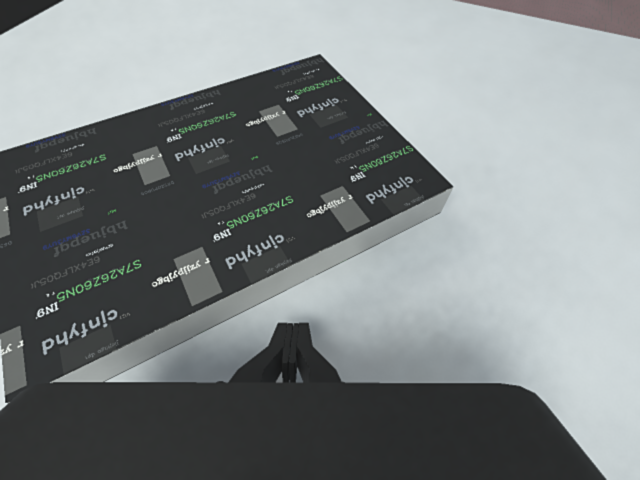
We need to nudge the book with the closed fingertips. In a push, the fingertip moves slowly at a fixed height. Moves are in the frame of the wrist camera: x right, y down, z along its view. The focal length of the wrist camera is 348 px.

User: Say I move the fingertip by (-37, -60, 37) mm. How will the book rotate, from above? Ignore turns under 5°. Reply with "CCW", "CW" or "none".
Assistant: none

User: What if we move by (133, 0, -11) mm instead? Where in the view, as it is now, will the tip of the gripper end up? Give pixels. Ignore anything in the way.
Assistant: (622, 340)
